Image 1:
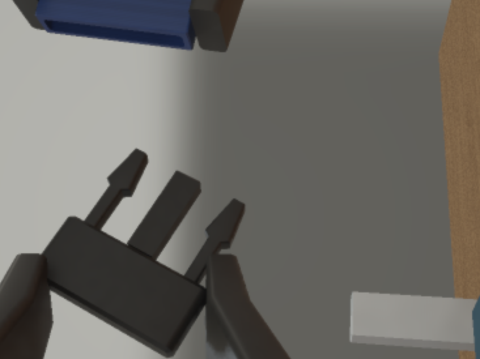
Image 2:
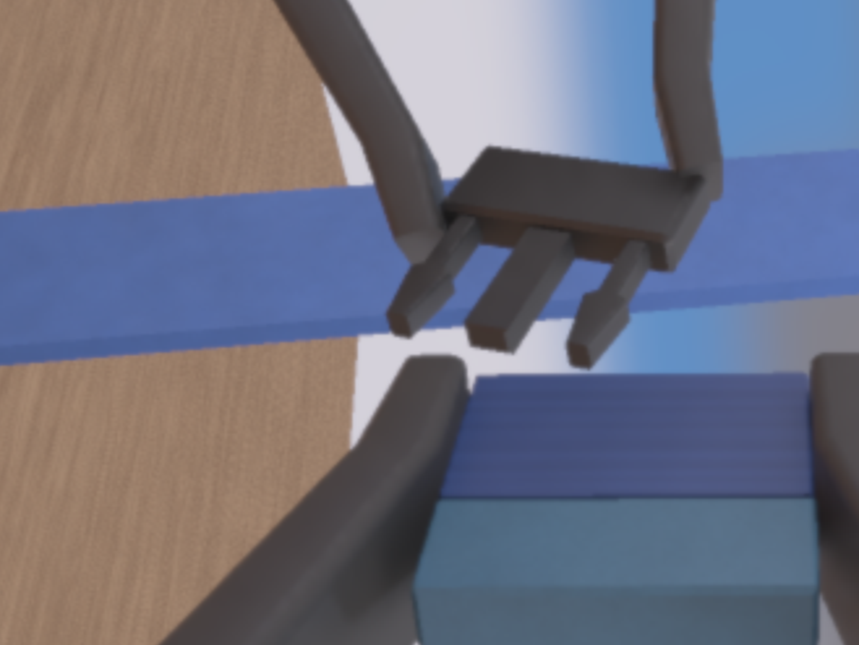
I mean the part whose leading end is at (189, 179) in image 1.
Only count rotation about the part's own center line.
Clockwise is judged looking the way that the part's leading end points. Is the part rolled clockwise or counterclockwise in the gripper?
Counterclockwise
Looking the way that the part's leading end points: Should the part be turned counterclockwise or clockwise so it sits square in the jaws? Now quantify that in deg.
Clockwise, 3.5°
